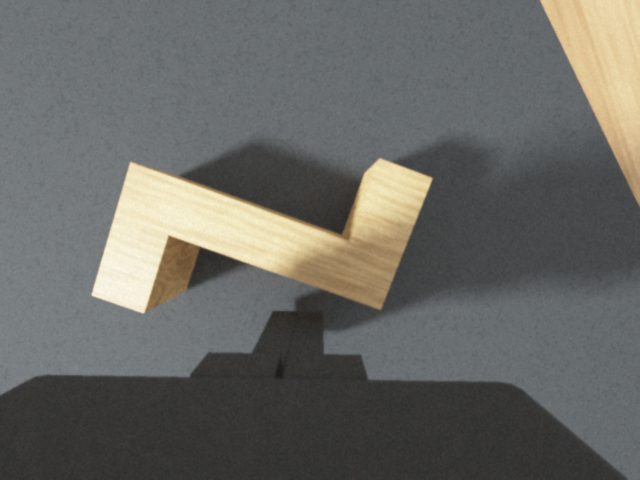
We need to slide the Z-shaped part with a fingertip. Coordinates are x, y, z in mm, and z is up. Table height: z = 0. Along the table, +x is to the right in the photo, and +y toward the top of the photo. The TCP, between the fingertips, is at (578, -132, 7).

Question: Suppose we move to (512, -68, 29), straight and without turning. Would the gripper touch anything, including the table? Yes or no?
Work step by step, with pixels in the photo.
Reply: Path of the gripper's tip: (297, 327) to (119, 190)
Height above the table: 7 mm to 29 mm
After 41 mm, a finger hits the Z-shaped part at (248, 262).
Answer: Yes
